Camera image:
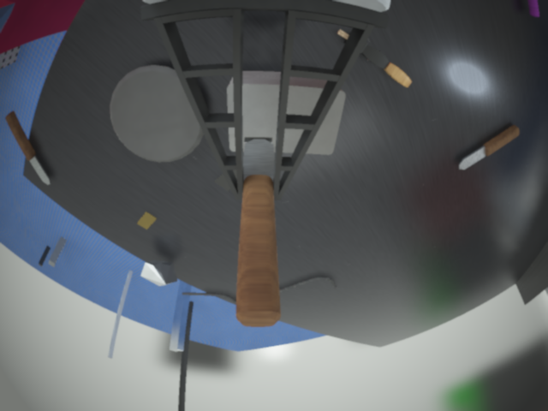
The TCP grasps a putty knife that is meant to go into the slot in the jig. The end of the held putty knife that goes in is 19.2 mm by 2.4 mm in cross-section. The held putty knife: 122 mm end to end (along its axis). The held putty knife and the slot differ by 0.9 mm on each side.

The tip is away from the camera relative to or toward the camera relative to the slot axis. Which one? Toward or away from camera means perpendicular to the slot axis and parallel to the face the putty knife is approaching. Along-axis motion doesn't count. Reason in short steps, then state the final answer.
Tip at (259, 139), slot at (258, 140)
Gap along the axis ≈ 9.9 mm
Pushed straight in, it lands at (259, 133)
Its miss has a component of 6.8 px toward the camera
Scale that way ≈ 1.18 px/mm
Offset = 6.8 / 1.18 = 5.8 mm
So: toward
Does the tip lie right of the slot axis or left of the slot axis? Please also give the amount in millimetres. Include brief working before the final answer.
Tip at (259, 139), slot at (258, 140)
Gap along the axis ≈ 9.9 mm
Pushed straight in, it lands at (259, 133)
Its miss has a component of 1.2 px right
Scale that way ≈ 1.35 px/mm
Offset = 1.2 / 1.35 = 0.9 mm
So: 0.9 mm right
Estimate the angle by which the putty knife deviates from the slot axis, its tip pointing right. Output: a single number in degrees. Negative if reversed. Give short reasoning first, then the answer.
Tip at (259, 139)
50 mm back along its center line: (258, 185)
If it were straight, that would be at (258, 185)
The difference has a component of 0.1 px right
At about 1.89 px/mm, that's 0.1 / 1.89 = 0.1 mm
Its back end leans asin(0.1 / 50) = 0° that way
So: 0
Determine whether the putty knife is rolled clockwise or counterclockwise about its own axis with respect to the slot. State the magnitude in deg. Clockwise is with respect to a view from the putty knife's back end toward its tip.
0°
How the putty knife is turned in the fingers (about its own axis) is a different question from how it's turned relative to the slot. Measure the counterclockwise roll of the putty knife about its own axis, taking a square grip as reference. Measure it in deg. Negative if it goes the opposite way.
0
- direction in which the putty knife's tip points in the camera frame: [-0.05, -0.71, 0.70]
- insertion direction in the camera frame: [-0.05, -0.71, 0.70]
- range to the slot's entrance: 17.7 cm
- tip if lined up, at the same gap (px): (257, 146)
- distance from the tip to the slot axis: 5.9 mm
